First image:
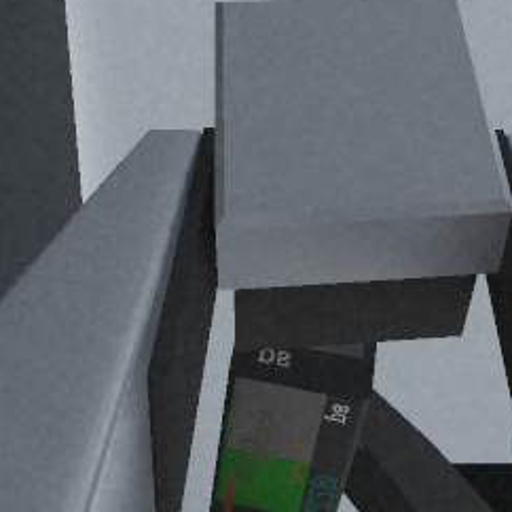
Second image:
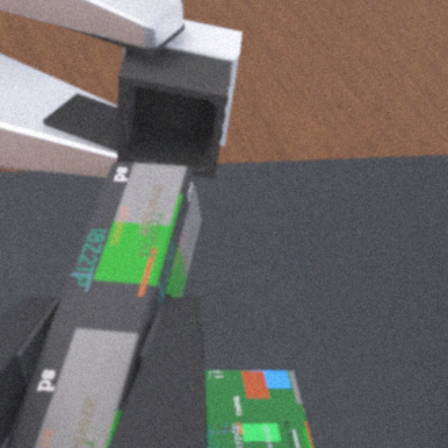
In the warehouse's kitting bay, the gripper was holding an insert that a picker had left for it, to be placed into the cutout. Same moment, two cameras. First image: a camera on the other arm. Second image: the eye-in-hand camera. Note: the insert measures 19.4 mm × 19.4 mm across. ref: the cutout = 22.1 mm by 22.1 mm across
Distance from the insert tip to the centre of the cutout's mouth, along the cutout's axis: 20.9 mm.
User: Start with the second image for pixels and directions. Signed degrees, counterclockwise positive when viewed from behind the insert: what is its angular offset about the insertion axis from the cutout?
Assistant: +13

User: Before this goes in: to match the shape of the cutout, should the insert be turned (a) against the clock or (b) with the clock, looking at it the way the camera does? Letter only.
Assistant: b

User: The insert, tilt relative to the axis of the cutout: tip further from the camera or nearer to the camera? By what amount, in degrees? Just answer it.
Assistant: Nearer, 6°

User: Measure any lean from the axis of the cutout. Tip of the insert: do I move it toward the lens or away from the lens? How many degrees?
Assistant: Away from the lens, 6°

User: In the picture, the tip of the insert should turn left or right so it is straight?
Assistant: left

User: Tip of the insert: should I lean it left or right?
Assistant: Left.

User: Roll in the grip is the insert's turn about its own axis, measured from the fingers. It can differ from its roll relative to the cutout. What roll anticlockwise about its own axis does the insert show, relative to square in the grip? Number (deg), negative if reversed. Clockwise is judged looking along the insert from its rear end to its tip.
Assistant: 0

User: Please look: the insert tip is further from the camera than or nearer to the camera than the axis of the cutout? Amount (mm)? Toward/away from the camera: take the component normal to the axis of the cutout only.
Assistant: Further, 3 mm

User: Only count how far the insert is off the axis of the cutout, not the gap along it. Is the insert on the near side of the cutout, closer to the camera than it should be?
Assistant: No
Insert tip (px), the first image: (309, 322)
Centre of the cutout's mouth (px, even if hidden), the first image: (339, 239)
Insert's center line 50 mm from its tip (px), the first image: (273, 493)
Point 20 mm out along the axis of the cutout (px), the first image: (332, 316)
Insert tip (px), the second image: (158, 193)
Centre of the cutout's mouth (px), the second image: (169, 130)
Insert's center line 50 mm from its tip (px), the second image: (102, 370)
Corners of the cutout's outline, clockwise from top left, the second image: (127, 85), (217, 102), (207, 171), (125, 157)
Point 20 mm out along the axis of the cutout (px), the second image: (159, 181)
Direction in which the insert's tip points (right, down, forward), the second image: [0.10, -0.82, 0.57]
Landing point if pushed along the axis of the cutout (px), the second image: (168, 140)
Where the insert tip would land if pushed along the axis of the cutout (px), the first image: (314, 241)
